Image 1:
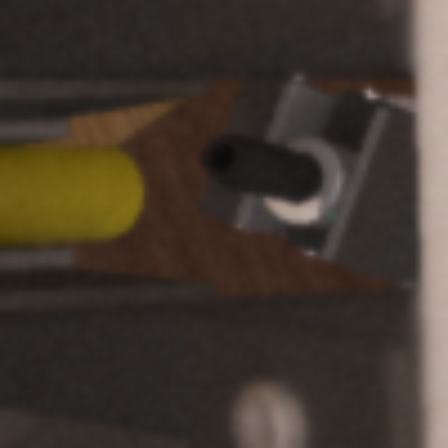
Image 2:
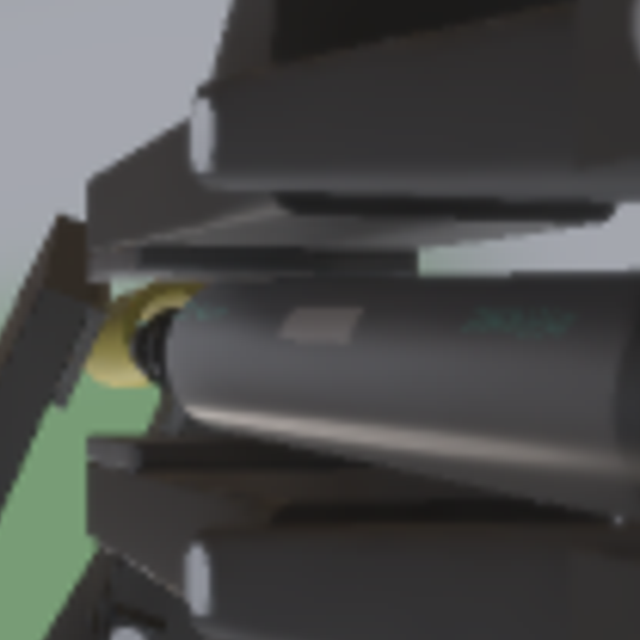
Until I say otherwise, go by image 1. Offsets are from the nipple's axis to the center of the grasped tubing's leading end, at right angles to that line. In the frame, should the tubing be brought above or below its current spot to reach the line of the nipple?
Above
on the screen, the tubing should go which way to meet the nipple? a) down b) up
b
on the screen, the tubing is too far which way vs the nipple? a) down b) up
a
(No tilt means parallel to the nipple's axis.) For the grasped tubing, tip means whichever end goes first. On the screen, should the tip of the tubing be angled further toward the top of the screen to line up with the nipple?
No
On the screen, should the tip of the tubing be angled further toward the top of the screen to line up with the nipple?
No
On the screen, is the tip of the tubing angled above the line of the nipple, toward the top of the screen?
Yes
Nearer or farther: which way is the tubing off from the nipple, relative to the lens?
Farther
